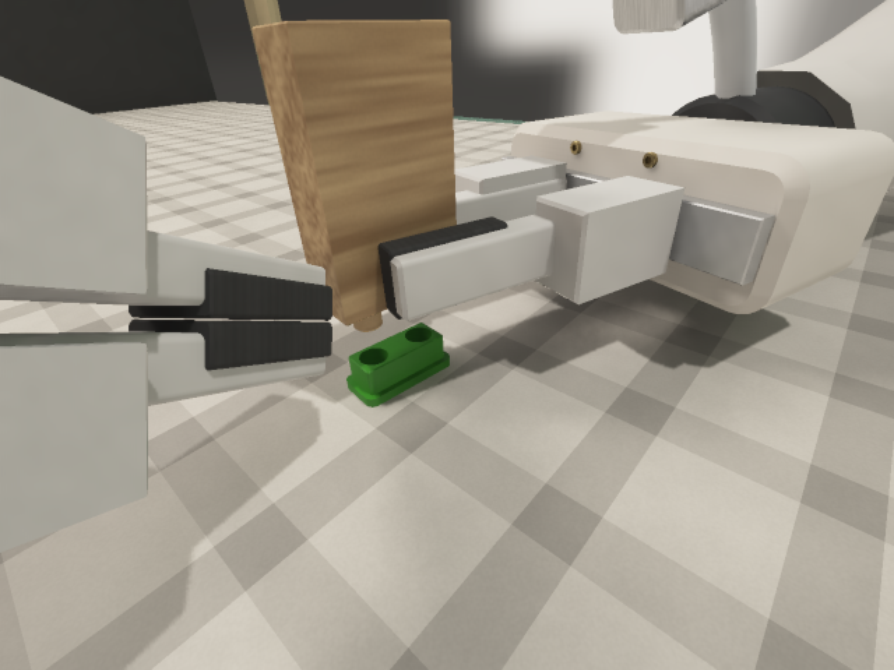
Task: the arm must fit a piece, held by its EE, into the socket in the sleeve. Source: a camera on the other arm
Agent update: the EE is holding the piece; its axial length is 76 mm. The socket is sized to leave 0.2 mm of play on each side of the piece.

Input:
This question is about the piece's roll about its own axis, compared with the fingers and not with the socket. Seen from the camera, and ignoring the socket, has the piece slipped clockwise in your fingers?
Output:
No
